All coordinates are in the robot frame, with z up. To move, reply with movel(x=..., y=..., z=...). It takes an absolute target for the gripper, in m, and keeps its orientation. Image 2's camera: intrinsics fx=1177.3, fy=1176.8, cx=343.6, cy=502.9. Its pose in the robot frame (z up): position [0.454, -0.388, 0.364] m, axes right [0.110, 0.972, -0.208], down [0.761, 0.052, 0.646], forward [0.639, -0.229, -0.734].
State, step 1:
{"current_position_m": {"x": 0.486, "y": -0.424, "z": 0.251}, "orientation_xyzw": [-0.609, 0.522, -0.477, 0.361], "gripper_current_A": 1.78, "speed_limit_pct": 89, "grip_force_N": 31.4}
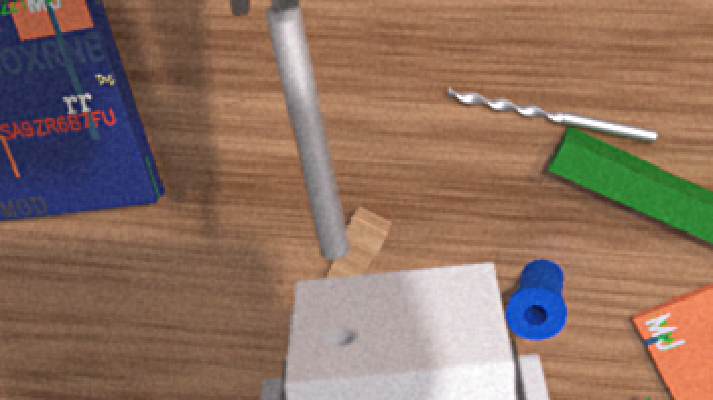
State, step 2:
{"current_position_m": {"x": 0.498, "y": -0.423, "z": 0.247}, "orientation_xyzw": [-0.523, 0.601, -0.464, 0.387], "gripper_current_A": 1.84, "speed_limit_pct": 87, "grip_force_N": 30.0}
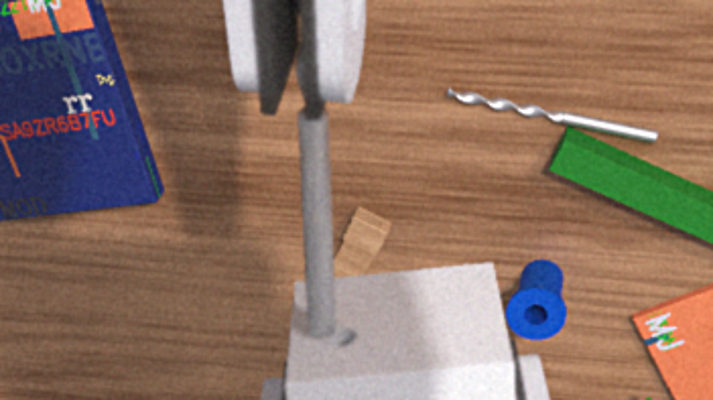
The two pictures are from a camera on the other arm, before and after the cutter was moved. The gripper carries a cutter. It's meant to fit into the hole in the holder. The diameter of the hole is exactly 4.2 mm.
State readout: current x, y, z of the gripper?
{"x": 0.498, "y": -0.423, "z": 0.247}
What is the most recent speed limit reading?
87%
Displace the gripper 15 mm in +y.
movel(x=0.498, y=-0.408, z=0.247)
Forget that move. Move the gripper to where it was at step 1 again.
movel(x=0.486, y=-0.424, z=0.251)
